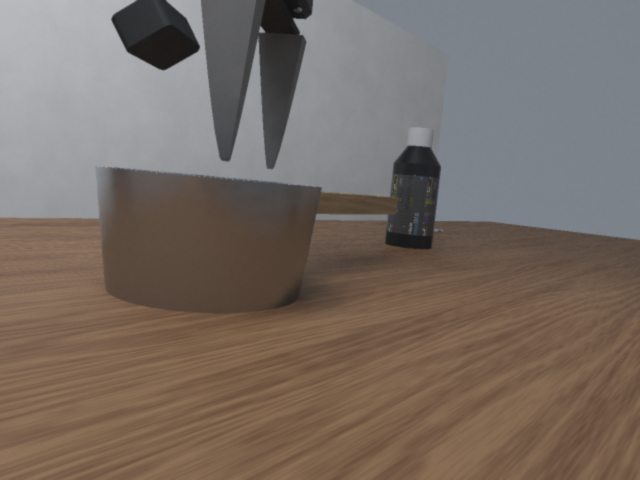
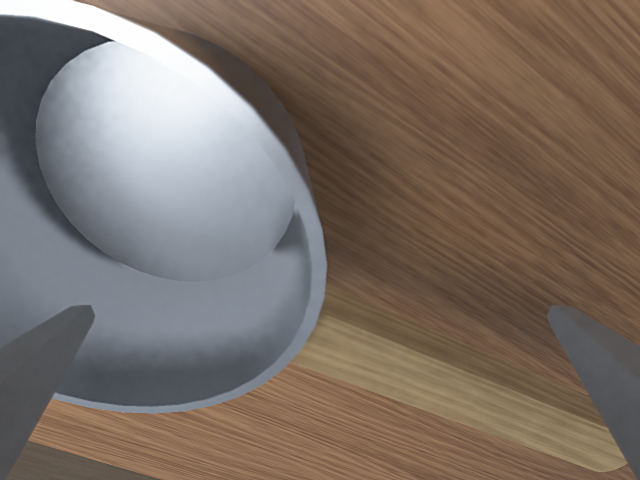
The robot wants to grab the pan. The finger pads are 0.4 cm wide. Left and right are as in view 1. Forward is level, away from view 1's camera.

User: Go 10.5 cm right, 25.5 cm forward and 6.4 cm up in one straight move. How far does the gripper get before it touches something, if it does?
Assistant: All the way
